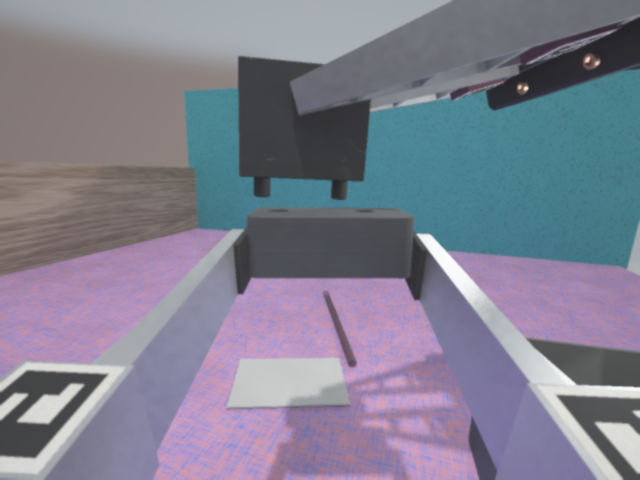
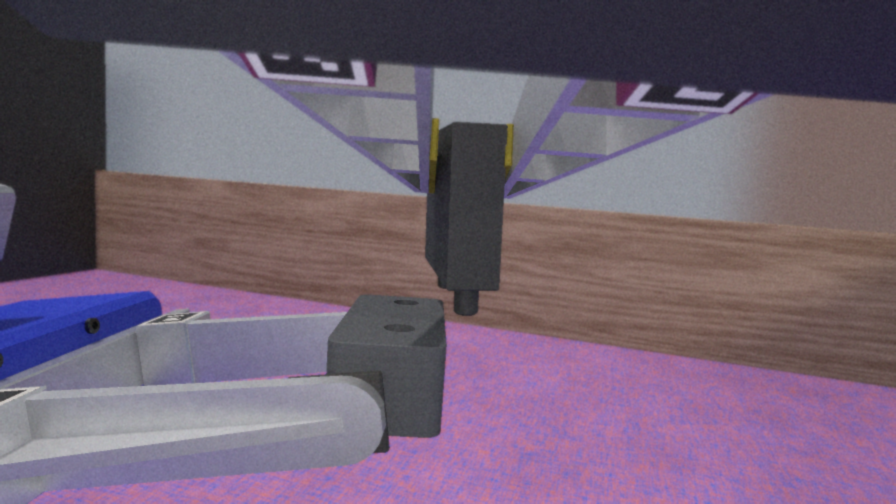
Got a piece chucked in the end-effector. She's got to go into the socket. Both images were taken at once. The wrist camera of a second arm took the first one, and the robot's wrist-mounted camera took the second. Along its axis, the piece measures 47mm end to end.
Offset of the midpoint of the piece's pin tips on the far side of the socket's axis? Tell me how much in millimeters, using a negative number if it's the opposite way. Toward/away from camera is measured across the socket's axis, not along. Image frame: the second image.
7.5
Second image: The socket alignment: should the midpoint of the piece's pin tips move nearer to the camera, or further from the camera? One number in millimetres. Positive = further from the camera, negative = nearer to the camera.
-7.5
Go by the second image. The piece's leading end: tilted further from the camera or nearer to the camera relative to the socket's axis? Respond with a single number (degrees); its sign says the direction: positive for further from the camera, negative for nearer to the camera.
2.4
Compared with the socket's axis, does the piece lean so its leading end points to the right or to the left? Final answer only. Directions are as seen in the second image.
right
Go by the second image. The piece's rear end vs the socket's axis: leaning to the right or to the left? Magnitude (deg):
1.9 degrees left
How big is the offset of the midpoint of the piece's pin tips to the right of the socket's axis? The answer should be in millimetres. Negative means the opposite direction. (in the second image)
14.1
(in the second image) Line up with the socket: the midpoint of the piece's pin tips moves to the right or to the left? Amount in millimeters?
14.1 mm left
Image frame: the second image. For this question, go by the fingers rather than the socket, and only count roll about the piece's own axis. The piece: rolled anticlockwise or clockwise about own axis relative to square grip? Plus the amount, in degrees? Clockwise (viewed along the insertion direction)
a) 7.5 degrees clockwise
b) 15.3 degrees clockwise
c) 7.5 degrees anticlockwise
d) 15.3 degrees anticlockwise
c
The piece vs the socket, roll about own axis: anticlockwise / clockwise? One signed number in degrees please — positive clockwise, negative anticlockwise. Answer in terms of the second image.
-7.4
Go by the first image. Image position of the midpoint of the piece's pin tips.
(300, 197)
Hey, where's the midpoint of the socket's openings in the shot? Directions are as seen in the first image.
(320, 210)
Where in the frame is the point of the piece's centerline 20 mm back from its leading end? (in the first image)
(302, 145)
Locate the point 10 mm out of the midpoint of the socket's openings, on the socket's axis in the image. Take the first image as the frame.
(321, 182)
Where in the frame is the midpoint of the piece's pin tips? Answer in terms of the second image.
(455, 299)
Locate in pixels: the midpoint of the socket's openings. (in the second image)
(403, 313)
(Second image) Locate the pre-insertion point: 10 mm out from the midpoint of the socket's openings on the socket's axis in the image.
(405, 277)
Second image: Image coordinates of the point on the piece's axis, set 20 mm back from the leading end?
(458, 228)
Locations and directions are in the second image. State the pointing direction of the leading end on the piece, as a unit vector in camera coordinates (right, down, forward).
[-0.04, 0.99, 0.15]
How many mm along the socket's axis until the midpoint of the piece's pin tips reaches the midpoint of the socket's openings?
3.5 mm
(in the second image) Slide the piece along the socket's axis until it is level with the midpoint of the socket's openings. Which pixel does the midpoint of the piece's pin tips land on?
(454, 311)
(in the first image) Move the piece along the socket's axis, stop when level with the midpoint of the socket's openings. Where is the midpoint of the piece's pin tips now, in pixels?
(300, 206)
